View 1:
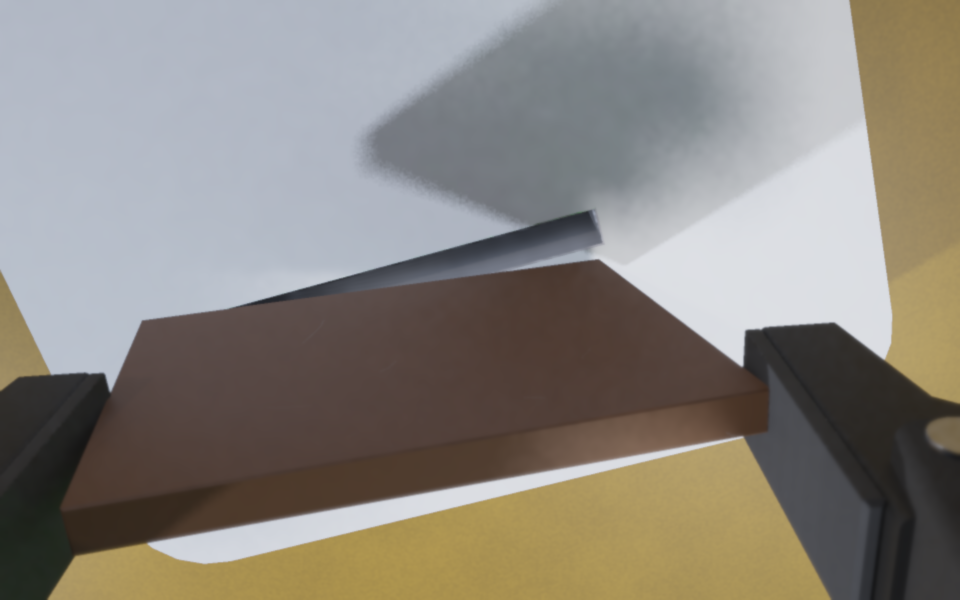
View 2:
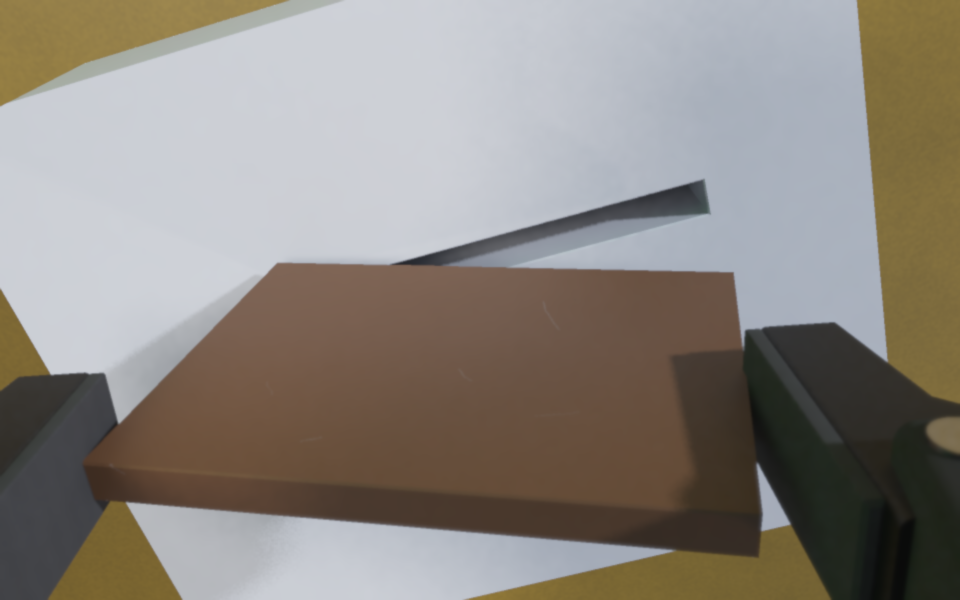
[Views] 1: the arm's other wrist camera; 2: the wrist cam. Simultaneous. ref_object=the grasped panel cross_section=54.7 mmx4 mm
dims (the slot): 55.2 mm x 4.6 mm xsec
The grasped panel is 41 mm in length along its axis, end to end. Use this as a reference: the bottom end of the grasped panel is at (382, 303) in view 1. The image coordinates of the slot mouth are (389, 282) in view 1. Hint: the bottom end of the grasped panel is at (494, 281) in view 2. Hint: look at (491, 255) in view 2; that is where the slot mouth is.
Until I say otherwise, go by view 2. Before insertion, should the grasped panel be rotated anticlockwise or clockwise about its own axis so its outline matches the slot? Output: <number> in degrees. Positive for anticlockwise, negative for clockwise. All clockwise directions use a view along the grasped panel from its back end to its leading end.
11.8
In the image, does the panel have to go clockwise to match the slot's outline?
No.
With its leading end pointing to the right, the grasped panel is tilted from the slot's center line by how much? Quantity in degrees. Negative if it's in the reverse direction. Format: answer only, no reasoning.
13.1
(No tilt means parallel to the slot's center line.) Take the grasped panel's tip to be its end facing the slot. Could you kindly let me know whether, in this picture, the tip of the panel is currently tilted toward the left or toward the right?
The tip is tilted toward the right.
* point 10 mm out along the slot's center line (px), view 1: (380, 309)
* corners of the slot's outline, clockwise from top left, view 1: (184, 320), (594, 209), (602, 243), (197, 351)
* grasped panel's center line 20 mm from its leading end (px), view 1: (406, 365)
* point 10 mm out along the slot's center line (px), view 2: (495, 288)
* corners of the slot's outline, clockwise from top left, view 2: (281, 294), (703, 180), (709, 214), (294, 324)
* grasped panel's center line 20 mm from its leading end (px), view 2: (456, 368)
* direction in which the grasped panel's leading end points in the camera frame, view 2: [0.20, -0.45, 0.87]
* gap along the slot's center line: 8 mm
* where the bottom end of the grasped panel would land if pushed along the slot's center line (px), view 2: (491, 255)
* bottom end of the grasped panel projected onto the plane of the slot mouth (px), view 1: (390, 282)
